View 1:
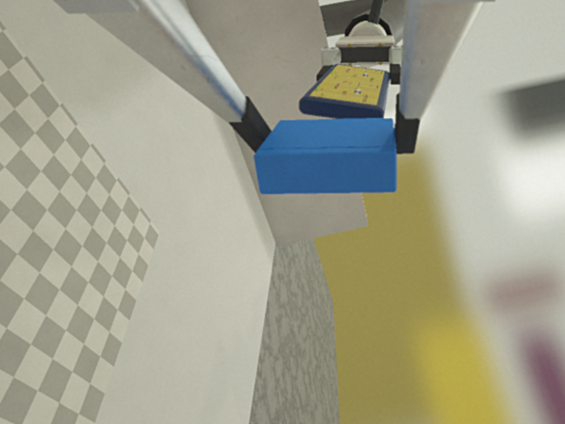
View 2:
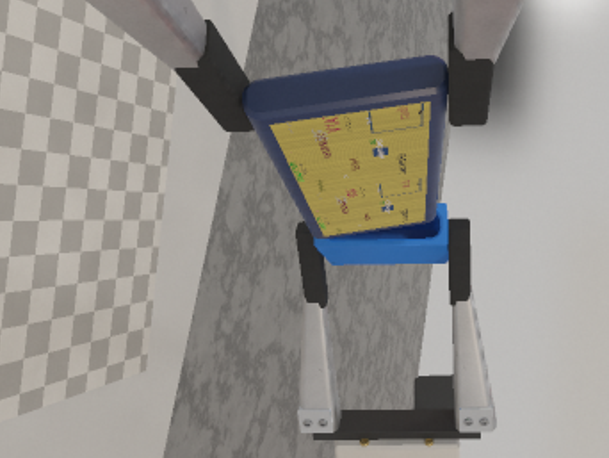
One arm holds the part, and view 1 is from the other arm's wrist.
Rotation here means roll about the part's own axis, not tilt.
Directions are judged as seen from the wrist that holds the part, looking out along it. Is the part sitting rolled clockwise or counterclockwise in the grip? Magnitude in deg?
8.6° counterclockwise

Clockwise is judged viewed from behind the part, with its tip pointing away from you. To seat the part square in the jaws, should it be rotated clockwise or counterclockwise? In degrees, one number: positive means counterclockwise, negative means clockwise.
-8.6
